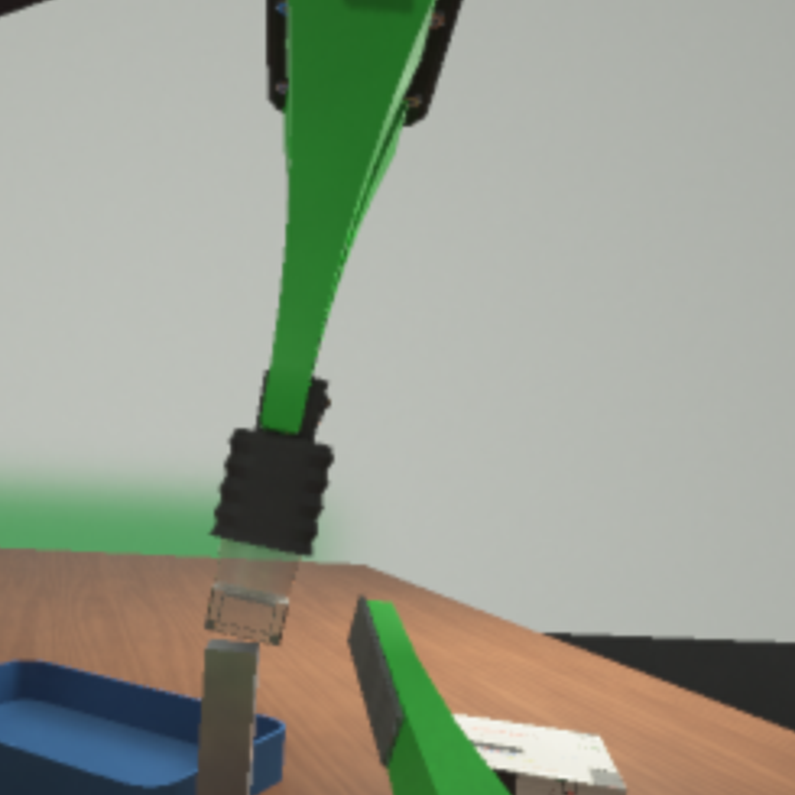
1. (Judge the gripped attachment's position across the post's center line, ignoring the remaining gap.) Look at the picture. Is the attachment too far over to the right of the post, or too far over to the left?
right
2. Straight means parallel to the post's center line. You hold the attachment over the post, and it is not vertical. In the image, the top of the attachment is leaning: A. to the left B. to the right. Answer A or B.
B
